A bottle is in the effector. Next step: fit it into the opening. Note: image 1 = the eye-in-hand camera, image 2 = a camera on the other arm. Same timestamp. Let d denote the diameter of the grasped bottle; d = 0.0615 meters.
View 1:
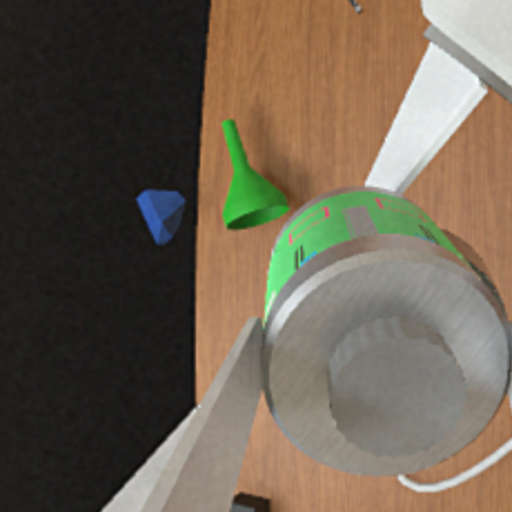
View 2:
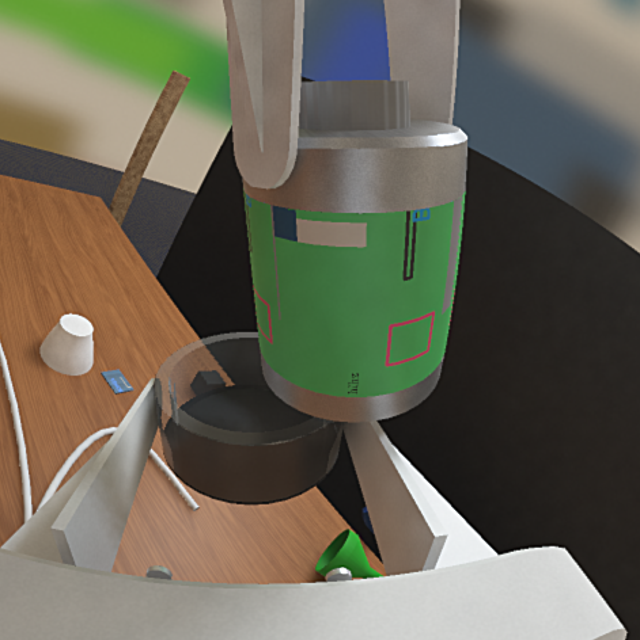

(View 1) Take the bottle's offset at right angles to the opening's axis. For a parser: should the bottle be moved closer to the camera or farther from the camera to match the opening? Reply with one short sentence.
It should be moved farther from the camera.
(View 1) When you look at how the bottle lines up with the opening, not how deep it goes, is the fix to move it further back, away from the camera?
Yes
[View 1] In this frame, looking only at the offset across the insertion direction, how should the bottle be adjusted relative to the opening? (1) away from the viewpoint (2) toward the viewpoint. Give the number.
1
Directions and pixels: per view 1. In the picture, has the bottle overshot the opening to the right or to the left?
It has overshot to the left.
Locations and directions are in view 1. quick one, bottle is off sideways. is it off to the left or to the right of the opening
to the left
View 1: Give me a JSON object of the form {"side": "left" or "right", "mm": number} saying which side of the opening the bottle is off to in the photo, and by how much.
{"side": "left", "mm": 18.5}
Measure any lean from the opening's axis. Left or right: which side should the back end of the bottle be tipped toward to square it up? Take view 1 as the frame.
Left
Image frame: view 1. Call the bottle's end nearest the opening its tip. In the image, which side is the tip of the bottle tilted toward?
Left
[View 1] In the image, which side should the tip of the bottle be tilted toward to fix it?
Right
